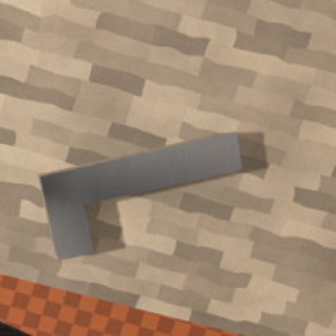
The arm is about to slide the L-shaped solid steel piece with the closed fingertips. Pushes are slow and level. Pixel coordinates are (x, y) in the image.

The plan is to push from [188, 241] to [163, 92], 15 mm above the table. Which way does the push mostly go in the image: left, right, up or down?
up

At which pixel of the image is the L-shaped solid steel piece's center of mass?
[122, 184]

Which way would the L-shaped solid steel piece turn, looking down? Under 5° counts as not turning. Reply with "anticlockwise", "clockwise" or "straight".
anticlockwise
